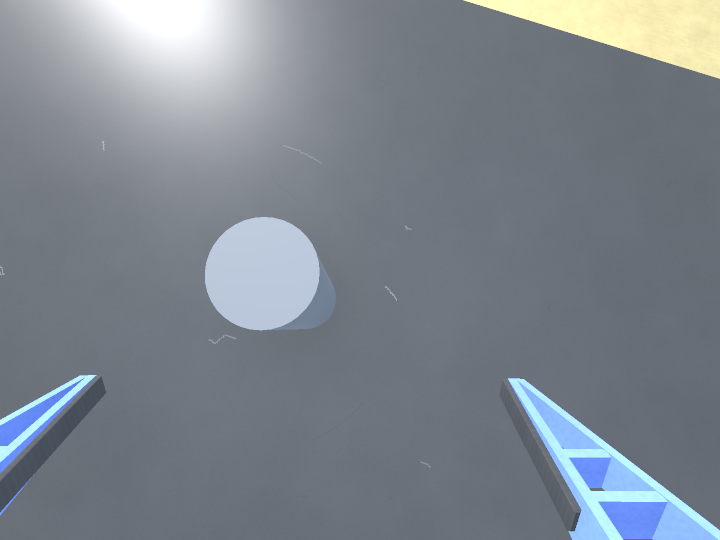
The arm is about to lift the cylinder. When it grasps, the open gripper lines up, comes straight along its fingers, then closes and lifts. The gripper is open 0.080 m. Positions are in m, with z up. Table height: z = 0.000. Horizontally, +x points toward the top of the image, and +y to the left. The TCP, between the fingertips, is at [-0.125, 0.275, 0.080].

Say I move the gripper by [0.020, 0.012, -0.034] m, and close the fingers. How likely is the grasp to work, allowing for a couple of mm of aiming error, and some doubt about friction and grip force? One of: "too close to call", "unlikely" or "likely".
likely

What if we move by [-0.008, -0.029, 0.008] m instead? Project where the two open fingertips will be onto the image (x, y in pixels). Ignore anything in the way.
[238, 438] and [677, 440]

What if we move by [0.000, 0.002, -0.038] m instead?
[178, 365] and [447, 368]

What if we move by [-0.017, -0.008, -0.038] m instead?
[209, 424] and [484, 426]

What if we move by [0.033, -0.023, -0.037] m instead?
[266, 255] and [525, 258]
